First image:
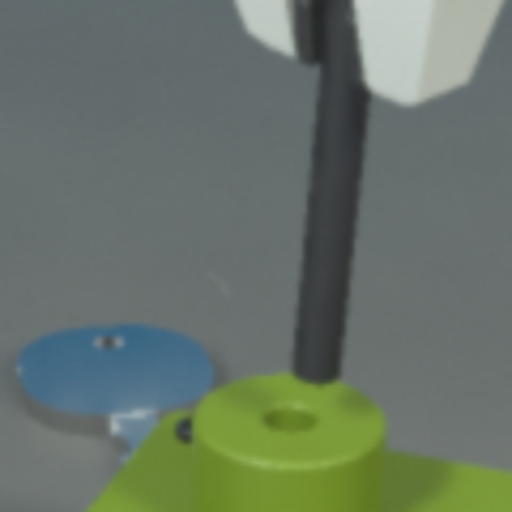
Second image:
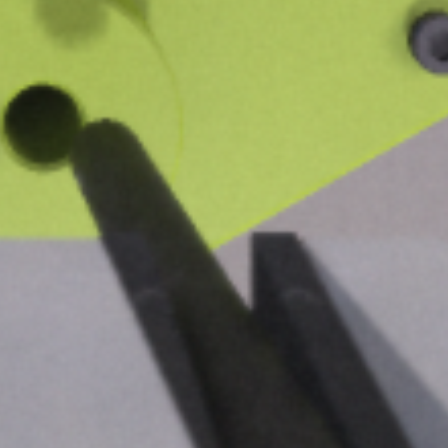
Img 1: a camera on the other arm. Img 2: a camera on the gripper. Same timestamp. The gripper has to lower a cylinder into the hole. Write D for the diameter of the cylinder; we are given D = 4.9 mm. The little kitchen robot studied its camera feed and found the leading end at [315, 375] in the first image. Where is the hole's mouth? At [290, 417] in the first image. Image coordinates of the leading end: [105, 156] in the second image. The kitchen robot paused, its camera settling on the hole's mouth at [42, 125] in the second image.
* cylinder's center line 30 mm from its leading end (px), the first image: [345, 82]
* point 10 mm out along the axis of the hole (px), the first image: [292, 329]
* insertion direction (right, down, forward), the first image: [-0.07, 0.82, 0.57]
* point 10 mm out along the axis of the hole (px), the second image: [55, 173]
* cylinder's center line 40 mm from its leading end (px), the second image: [237, 397]
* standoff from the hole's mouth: 6.3 mm
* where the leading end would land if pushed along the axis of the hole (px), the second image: [95, 127]
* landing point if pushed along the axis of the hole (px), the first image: [314, 430]
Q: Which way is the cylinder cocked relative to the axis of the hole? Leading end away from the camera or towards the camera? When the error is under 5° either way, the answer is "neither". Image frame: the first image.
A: neither
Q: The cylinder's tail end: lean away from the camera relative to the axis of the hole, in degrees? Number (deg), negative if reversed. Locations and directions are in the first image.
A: 2
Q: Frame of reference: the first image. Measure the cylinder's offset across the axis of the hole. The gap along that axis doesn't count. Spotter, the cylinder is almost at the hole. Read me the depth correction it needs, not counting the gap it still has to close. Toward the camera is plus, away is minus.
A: -2.7 mm
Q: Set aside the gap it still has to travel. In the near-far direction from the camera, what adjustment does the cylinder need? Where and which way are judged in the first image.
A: Move it farther from the camera.
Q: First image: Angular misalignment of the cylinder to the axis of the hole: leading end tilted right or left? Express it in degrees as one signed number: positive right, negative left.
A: -4
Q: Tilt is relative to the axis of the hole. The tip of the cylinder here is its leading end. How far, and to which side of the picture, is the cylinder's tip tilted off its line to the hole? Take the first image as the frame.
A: 4° to the left
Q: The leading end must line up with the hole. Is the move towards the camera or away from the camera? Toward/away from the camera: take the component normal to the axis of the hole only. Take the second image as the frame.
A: towards
